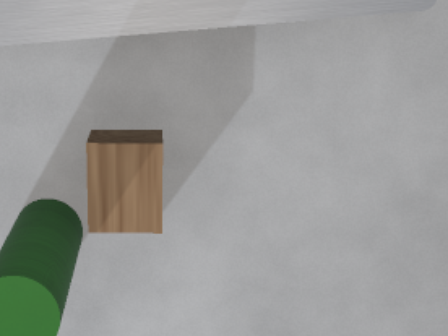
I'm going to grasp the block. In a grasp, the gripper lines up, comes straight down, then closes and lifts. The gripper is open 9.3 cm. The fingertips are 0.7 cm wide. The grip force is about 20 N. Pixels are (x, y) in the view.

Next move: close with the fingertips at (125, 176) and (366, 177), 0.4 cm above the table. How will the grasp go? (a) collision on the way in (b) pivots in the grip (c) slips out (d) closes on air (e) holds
a
